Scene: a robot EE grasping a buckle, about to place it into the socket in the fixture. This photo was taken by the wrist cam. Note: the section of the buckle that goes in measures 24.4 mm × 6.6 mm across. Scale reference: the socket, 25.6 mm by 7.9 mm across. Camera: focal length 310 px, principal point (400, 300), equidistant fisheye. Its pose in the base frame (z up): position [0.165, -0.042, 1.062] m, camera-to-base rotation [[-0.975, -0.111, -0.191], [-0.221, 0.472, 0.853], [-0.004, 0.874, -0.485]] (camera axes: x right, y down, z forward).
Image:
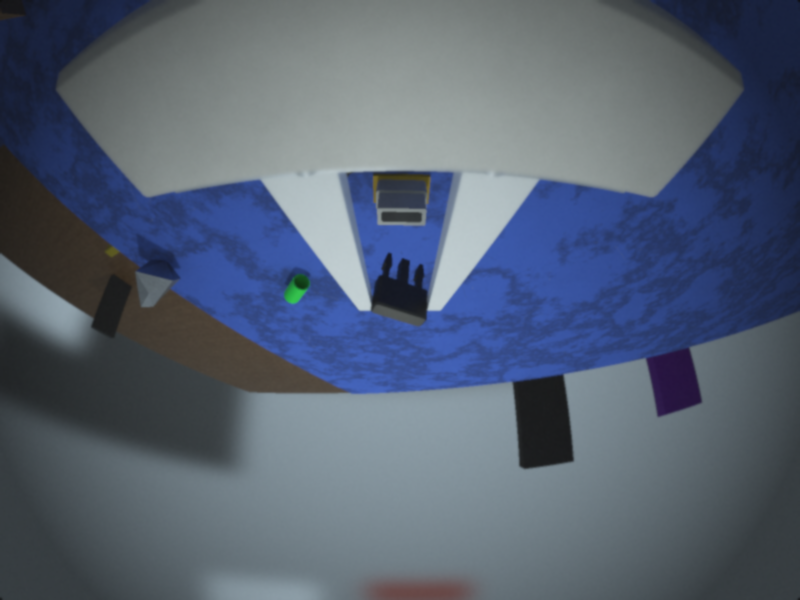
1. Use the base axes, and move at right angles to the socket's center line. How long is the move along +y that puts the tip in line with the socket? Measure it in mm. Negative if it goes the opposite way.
-10
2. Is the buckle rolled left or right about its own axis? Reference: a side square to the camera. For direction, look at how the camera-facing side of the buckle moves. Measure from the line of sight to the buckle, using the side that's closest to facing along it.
Right
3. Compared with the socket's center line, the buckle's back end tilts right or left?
Left
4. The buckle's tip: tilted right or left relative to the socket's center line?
Right
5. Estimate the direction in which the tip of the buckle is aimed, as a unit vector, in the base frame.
[-0.11, 0.15, -0.98]
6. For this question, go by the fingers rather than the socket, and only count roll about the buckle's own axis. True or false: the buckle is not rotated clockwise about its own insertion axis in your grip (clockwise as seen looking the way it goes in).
False
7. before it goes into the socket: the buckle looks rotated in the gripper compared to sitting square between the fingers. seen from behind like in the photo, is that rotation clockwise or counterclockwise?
clockwise
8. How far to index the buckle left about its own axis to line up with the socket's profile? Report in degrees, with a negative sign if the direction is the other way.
22
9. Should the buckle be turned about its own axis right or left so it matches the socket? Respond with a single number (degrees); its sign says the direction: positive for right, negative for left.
-22
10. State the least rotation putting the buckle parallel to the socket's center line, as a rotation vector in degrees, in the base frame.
[3, -4, -1]
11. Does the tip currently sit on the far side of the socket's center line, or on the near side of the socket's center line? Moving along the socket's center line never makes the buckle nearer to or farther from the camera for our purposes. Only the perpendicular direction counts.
Far side
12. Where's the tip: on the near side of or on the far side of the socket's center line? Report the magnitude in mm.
Far side, 11 mm
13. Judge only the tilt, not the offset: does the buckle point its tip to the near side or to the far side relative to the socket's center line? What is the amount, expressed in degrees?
Near side, 2 deg
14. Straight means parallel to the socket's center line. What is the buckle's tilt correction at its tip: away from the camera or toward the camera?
The tip needs 2° away from the camera.
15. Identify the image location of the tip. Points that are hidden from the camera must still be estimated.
(403, 262)
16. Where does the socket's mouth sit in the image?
(401, 217)
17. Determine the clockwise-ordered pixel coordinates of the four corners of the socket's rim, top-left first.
(381, 211), (422, 212), (421, 222), (381, 221)
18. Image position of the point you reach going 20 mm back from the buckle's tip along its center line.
(401, 288)
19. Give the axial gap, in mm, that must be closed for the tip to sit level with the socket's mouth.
31 mm
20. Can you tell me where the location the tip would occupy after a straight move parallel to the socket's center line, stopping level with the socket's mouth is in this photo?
(403, 230)
